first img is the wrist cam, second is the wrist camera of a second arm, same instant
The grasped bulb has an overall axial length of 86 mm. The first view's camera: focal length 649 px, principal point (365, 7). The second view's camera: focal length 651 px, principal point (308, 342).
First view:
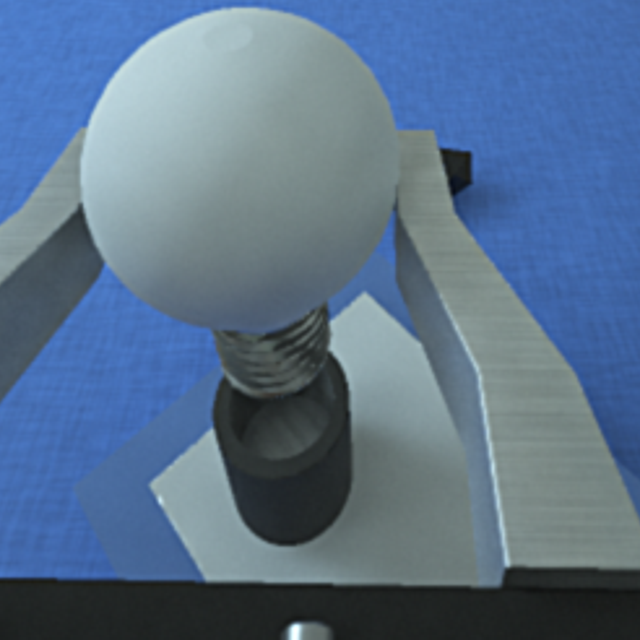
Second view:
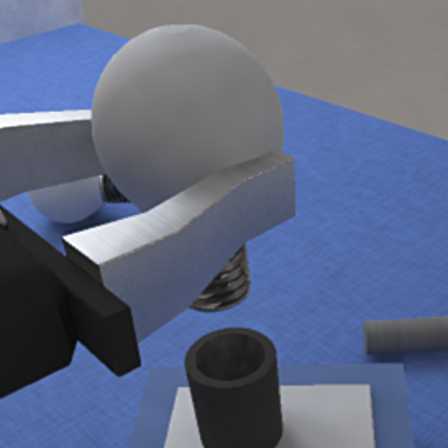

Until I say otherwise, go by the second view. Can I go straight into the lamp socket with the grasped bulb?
No. Shift the grasped bulb 2 mm right and 3 mm to the far side. Then guide it straight in.
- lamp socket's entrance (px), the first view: (281, 400)
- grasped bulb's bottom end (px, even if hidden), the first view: (275, 342)
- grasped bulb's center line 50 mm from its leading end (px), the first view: (252, 192)
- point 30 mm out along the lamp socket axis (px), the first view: (271, 336)
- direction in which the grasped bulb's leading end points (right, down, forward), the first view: [0.01, 0.84, 0.54]
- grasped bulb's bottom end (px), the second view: (214, 291)
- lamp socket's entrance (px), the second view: (230, 356)
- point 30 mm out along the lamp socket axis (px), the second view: (220, 293)
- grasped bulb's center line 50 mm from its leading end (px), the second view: (194, 156)
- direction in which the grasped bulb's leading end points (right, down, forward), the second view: [0.03, 0.76, 0.65]
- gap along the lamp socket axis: 34 mm
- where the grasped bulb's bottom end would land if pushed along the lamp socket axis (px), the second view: (226, 362)
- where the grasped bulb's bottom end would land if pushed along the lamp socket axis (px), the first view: (286, 414)
